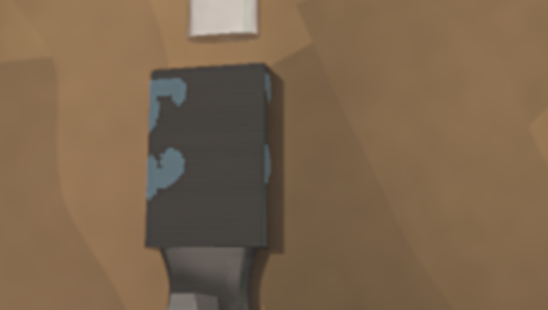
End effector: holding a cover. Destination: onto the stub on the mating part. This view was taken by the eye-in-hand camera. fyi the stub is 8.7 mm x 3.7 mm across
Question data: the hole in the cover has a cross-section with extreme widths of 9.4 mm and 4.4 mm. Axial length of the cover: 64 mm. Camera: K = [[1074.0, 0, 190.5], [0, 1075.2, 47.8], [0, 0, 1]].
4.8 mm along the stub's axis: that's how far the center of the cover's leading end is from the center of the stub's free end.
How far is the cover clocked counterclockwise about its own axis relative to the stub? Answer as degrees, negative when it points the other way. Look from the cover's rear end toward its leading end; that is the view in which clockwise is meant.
+0.6
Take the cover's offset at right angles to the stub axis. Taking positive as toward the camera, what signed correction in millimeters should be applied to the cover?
-1.4 mm
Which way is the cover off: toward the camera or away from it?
Toward the camera, 1.4 mm.
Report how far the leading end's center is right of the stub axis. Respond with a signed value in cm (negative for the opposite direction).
-0.05
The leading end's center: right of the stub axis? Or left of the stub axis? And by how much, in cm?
0.05 cm left
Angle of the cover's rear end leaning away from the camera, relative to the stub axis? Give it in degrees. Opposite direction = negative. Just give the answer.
0.0
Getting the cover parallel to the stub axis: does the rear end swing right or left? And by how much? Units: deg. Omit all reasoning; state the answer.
0.0 degrees
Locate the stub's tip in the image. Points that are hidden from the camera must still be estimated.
(223, 37)
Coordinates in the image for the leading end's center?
(218, 74)
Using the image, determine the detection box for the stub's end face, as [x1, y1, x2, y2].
[187, 31, 259, 43]
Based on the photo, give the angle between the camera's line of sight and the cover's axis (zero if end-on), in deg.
75.5
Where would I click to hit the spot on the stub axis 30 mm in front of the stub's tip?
(219, 301)
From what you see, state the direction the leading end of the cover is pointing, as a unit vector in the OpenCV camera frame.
[0.02, -0.96, 0.27]
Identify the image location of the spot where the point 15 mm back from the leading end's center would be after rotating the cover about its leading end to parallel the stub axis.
(216, 206)
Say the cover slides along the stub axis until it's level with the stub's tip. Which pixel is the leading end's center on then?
(218, 34)
